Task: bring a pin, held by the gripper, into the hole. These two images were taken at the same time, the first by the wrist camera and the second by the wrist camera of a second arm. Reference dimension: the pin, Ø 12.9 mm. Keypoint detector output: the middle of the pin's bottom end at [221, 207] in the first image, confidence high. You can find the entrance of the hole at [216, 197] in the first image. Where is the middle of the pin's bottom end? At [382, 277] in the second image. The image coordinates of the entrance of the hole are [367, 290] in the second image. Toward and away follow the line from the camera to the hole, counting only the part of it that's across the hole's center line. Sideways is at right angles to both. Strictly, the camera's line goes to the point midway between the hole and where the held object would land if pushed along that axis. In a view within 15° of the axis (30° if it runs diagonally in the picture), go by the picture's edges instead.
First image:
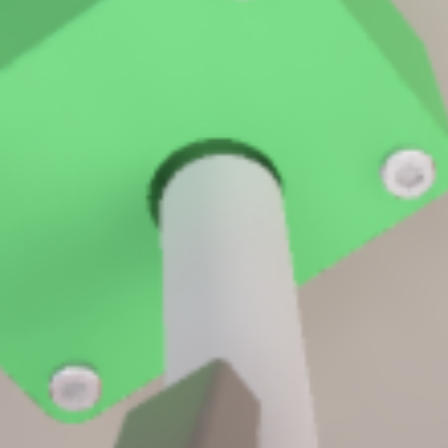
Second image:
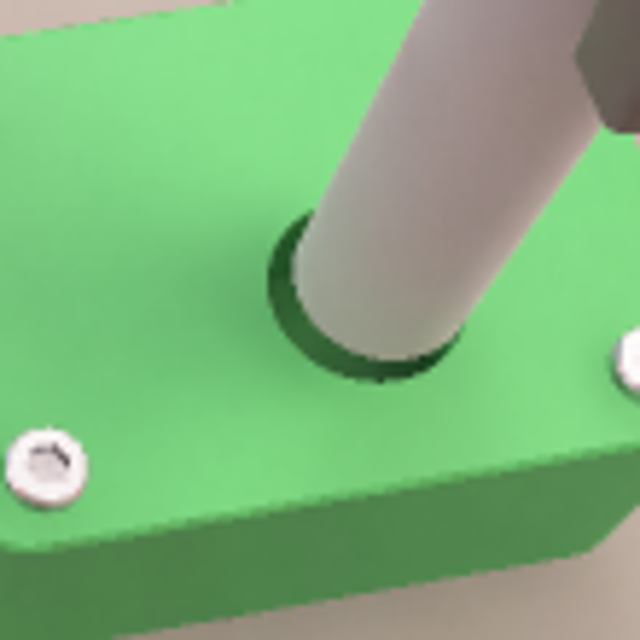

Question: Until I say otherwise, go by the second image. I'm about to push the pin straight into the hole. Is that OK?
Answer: Yes. It's lined up and straight, so push it straight in.

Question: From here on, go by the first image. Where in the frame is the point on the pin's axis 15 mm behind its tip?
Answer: [228, 289]

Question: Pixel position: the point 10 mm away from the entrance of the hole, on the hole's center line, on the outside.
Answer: [220, 249]

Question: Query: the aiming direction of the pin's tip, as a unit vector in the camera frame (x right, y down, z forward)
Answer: [-0.10, -0.43, 0.90]

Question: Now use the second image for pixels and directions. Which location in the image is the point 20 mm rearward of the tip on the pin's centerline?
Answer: [462, 147]

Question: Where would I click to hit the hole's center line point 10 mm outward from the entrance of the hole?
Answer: [403, 229]

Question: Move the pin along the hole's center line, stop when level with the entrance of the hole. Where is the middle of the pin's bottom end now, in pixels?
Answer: [374, 291]

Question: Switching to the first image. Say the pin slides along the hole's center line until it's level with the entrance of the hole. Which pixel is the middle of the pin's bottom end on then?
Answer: [220, 196]
